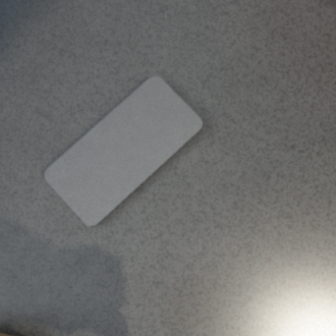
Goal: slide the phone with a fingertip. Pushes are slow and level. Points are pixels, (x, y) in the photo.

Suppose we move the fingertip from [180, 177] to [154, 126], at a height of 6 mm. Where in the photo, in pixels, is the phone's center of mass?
[124, 150]

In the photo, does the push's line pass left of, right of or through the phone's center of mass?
Right of it

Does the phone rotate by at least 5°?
Yes
